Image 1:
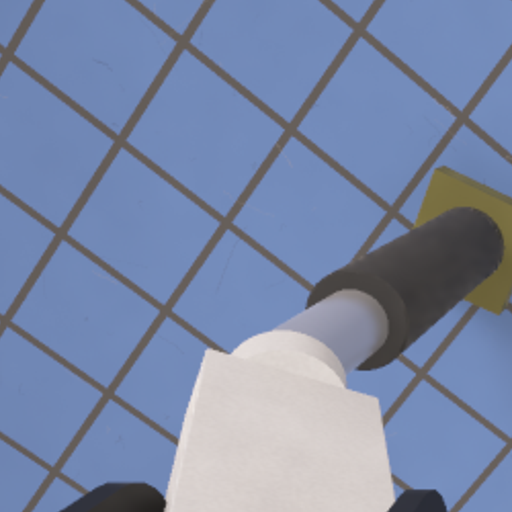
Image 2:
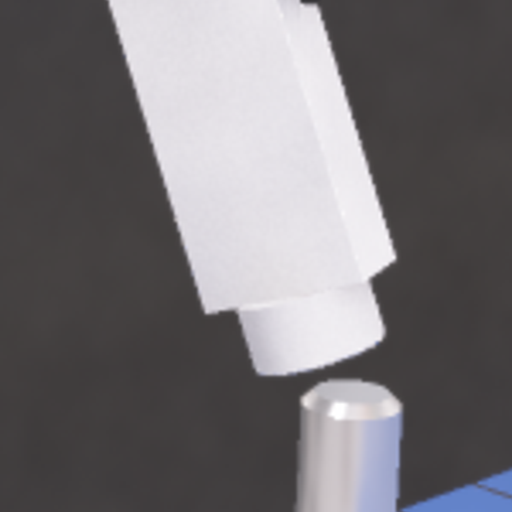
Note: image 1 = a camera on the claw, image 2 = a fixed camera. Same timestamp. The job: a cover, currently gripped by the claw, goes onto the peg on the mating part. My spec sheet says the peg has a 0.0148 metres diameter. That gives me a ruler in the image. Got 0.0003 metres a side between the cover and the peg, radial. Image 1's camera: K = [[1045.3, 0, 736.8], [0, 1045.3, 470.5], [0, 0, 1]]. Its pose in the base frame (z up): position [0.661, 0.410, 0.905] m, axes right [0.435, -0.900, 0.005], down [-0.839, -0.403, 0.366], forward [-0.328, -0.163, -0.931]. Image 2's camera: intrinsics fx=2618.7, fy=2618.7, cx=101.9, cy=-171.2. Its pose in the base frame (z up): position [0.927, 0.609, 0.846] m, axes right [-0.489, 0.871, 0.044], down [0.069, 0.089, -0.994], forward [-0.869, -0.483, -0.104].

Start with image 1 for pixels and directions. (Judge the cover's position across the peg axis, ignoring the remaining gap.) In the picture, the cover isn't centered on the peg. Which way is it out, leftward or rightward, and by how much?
Rightward, 5.0 mm
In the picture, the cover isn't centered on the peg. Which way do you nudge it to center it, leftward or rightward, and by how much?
Leftward, 5.0 mm
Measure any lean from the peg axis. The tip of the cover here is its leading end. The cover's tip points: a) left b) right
a
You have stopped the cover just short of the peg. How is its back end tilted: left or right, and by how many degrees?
Right, 20°
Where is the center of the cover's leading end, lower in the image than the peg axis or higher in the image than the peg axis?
higher
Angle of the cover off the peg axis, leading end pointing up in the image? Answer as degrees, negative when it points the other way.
5
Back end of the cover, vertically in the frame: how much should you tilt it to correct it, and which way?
5°, up
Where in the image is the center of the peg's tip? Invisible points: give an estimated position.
(271, 380)
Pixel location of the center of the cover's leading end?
(285, 385)
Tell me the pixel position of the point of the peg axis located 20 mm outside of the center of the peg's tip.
(220, 416)
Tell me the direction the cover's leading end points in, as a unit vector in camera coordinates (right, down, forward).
[-0.35, -0.43, 0.83]
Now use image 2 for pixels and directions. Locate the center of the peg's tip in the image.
(352, 392)
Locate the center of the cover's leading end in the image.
(320, 352)
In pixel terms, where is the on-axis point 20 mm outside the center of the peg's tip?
(359, 260)
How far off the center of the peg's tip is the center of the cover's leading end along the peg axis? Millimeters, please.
6.0 mm
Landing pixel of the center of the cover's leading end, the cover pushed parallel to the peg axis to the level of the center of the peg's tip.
(318, 392)
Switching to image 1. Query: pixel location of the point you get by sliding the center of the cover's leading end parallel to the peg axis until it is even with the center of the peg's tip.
(298, 375)
